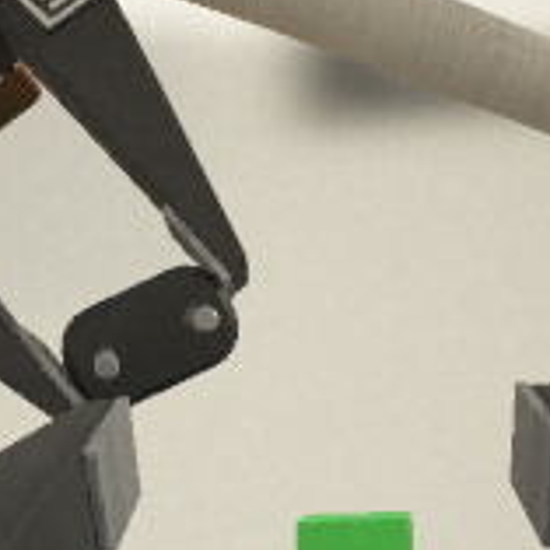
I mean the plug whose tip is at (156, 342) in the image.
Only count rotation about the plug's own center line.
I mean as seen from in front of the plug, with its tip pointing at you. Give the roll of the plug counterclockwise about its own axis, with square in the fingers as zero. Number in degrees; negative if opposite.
-15

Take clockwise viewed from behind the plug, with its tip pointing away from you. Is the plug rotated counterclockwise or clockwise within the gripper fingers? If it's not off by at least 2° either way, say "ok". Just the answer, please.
counterclockwise
